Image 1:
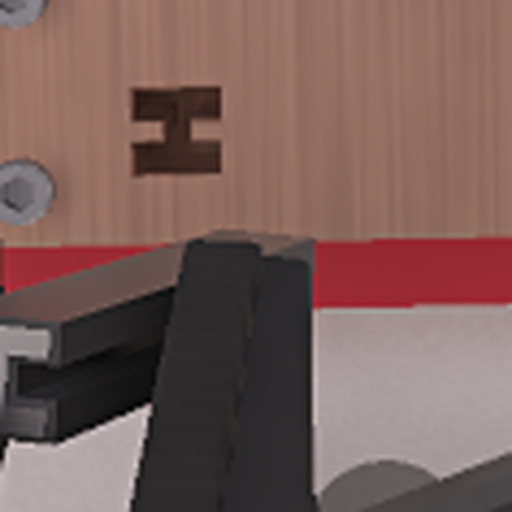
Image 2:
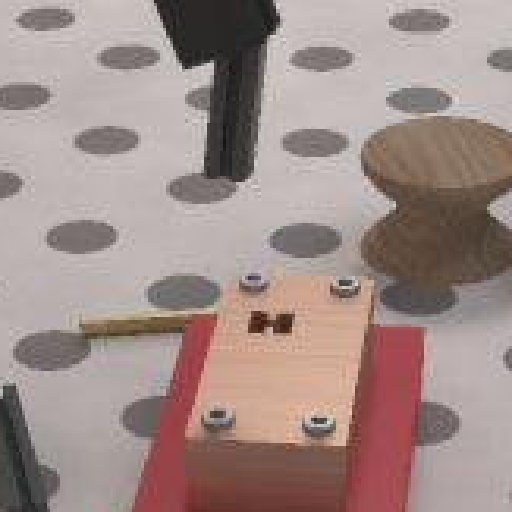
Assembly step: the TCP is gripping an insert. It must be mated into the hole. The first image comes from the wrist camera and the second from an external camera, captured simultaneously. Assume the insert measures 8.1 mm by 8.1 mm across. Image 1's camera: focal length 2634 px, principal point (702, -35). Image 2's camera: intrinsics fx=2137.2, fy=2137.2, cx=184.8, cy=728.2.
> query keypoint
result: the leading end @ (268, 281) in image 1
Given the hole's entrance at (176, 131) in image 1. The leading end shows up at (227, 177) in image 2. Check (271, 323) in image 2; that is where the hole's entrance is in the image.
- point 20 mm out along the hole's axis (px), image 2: (271, 231)
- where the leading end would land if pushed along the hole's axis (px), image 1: (298, 198)
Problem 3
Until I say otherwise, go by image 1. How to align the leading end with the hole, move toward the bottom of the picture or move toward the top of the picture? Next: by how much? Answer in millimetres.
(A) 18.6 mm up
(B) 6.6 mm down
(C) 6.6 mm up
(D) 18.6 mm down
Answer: C
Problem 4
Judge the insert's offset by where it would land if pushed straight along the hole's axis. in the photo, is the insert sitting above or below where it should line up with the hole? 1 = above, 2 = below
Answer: 2
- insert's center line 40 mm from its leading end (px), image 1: (49, 360)
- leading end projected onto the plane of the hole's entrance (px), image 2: (230, 349)
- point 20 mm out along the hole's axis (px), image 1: (151, 168)
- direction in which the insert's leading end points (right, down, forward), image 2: [-0.10, 0.91, 0.40]
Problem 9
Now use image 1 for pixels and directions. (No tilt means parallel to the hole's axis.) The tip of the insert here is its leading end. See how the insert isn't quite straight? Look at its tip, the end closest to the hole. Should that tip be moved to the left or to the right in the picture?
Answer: Left
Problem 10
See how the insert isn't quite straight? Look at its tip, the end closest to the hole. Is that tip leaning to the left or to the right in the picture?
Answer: Right
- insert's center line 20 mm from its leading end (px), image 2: (239, 65)
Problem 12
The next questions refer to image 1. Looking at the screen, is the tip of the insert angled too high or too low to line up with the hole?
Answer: Too low
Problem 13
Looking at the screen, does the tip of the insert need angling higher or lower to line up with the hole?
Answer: Higher
